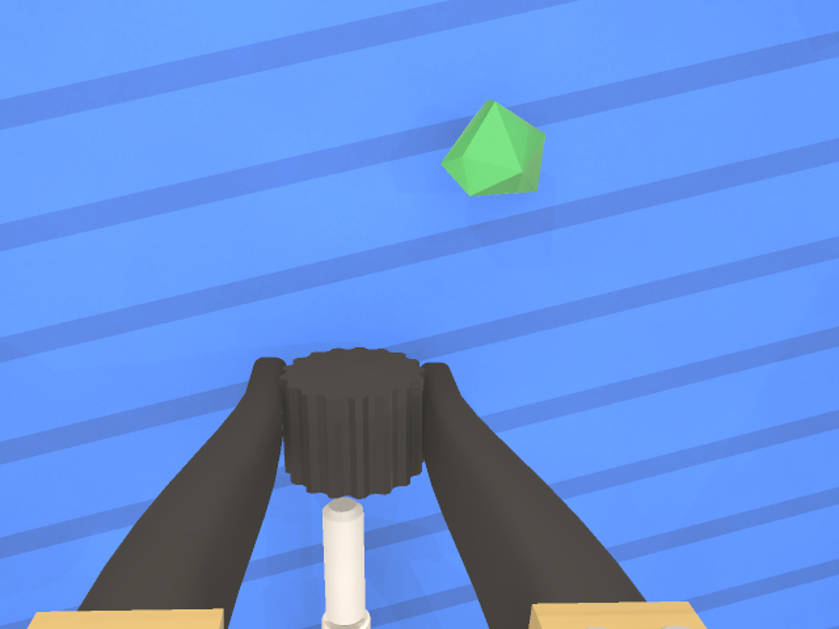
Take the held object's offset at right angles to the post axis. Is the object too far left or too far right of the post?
right

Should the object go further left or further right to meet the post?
left

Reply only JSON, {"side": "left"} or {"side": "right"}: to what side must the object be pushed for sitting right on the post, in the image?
{"side": "left"}

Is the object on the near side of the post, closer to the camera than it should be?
Yes

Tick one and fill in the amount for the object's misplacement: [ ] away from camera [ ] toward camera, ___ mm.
Toward camera, 2.5 mm
